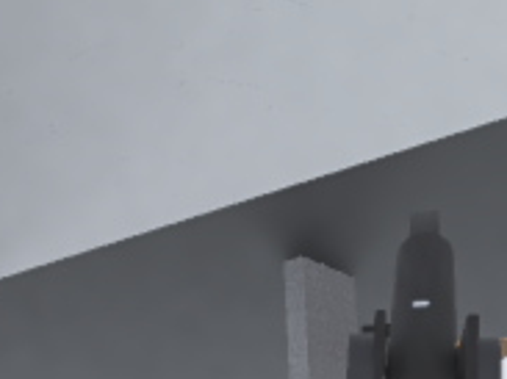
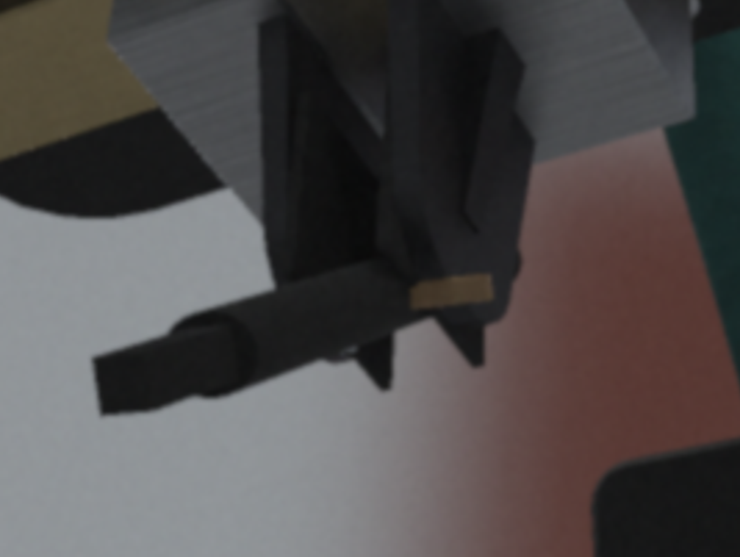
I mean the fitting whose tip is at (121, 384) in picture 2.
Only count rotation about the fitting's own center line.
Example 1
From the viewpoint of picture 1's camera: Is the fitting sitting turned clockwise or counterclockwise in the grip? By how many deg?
8.5° counterclockwise
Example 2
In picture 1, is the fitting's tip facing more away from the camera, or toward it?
away
